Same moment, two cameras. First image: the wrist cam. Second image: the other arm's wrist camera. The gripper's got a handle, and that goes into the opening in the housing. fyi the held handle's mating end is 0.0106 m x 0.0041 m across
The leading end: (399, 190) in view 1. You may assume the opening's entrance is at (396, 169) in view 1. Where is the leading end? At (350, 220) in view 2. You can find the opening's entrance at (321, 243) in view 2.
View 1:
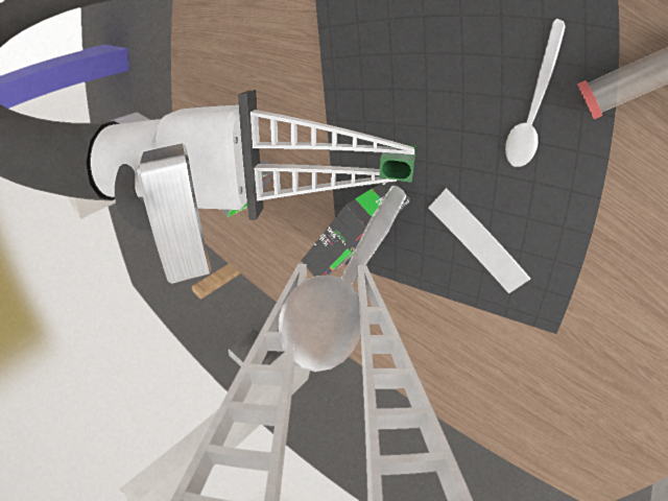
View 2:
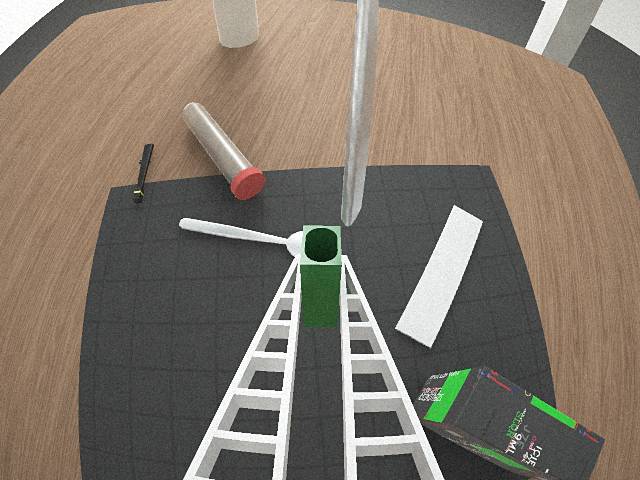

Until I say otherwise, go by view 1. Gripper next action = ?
Swing the handle's back end 6.8° to the right, pivoting on its leading end. Twist it 29.5° anticlockwise, as seen from its back end. Shift the handle 4.9 mm to the left and 9.5 mm nearer to the camera. Then guide it straight in.
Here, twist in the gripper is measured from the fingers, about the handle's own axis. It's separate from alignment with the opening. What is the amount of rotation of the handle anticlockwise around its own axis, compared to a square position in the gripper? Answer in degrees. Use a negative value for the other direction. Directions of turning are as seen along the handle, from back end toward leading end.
-29.3
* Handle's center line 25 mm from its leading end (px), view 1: (390, 206)
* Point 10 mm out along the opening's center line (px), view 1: (394, 174)
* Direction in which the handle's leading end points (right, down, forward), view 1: [0.37, -0.50, 0.78]
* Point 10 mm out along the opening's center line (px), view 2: (321, 221)
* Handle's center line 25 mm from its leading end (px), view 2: (356, 160)
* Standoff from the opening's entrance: 8.1 mm
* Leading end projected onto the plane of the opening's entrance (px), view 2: (349, 237)
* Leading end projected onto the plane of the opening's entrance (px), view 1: (400, 185)
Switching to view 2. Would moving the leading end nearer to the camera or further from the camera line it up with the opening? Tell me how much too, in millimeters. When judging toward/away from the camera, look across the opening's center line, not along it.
4.1 mm nearer
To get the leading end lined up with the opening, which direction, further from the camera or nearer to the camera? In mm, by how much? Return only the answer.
4.1 mm nearer
